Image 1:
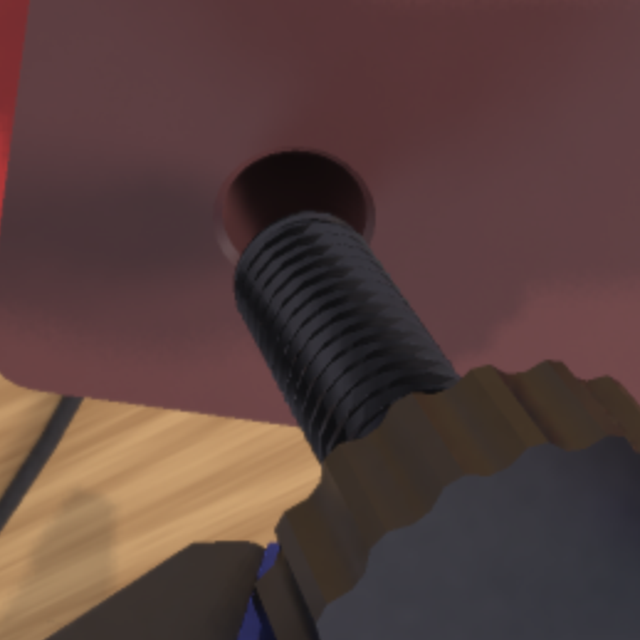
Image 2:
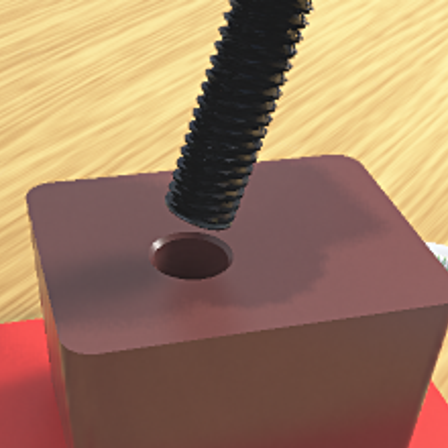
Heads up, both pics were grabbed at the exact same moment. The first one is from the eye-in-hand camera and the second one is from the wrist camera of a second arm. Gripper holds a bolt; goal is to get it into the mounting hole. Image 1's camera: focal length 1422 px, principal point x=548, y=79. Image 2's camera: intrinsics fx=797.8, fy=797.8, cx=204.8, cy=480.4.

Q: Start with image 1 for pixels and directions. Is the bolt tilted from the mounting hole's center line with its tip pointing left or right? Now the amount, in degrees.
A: left, 19°

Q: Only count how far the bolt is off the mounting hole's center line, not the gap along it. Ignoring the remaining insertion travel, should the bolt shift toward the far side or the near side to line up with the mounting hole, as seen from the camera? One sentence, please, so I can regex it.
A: It should shift toward the near side.

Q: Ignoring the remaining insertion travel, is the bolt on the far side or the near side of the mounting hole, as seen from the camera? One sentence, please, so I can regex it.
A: It is on the far side.

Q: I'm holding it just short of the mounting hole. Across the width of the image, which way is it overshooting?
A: To the right.

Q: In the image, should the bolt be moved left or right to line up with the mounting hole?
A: Left
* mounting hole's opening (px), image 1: x=294, y=219
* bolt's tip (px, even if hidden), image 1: x=299, y=271
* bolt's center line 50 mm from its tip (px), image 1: x=475, y=558
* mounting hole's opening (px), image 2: x=190, y=255
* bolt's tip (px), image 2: x=197, y=213
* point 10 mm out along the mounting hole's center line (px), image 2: x=191, y=214
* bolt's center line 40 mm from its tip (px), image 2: x=268, y=12
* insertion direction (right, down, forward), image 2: [-0.04, 0.66, 0.75]
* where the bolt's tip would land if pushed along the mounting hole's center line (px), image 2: x=196, y=256
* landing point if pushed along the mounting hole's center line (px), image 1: x=303, y=226
